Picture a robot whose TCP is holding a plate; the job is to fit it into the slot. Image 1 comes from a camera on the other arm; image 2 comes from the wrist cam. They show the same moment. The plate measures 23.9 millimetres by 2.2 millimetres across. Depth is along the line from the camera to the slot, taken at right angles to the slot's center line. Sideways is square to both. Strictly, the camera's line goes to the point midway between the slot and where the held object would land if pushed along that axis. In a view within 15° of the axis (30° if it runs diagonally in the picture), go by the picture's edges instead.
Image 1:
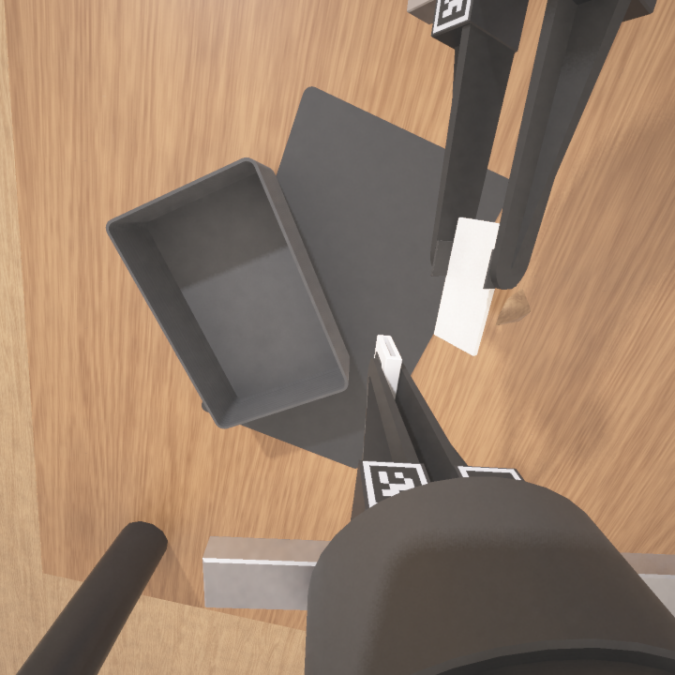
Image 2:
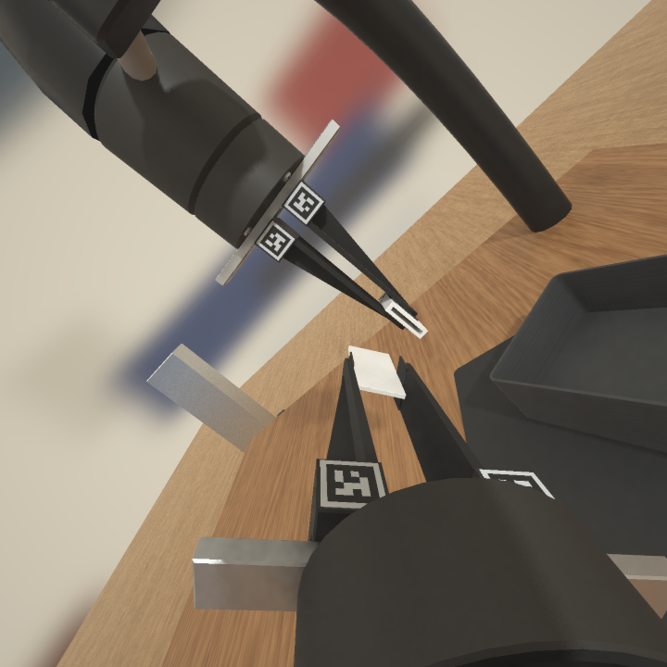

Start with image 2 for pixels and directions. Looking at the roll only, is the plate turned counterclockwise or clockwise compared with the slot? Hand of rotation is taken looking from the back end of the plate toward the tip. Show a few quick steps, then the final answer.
Across its tip, its midline runs from [348, 347] to [388, 355]
Matched to the slot, that would run from [353, 339] to [383, 363]
So it's rolled about 27° counterclockwise
=> counterclockwise
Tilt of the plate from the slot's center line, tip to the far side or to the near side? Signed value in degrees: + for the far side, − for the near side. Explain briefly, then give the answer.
If it were straight, the plate would be seen about 23° from end-on
It's seen about 21° from end-on
Its back end leans 23 - 21 = 2° to the near side, so its tip points to the far side
=> 2
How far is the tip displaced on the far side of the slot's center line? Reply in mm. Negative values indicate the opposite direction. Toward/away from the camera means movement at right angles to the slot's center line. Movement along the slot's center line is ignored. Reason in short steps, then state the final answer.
Image 2: tip at [368, 351], slot at [407, 320]
Image 1: tip at [454, 344], slot at [388, 345]
Let g be the gap along the axis, d the offset away from image 2's camera, and s the offset to the right in image 2
s ≈ -28.2 mm
In image 2 it looks 0.5 mm out along the axis: 0.36 g + 0.92 d + 0.17 s = 0.5
In image 1 it looks 5.1 mm out along the axis: 0.93 g + 0.35 d + 0.05 s = 5.1
Solving: g = 5.7 mm, d = 3.5 mm
=> 3.5
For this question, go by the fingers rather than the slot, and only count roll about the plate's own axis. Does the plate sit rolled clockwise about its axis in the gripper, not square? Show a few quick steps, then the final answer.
Across its tip, its midline runs from [348, 347] to [388, 355]
Square in the fingers, that would run from [348, 349] to [388, 353]
So it's rolled about 7° clockwise
=> yes
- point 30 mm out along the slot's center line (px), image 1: [398, 282]
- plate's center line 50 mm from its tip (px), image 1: [481, 228]
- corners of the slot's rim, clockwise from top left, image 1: [382, 336], [387, 336], [396, 356], [390, 356]
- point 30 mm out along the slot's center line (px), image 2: [420, 337]
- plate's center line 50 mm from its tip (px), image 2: [378, 389]
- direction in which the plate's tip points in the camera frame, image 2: [0.00, -0.29, 0.96]
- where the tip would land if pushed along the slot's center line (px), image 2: [367, 347]
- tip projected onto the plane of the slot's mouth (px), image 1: [451, 356]
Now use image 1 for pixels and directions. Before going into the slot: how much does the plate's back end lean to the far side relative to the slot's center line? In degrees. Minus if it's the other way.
-2
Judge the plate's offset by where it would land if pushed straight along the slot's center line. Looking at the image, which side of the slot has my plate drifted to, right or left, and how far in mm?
Right, 28.3 mm
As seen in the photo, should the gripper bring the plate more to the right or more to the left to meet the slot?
It should bring it more to the left.
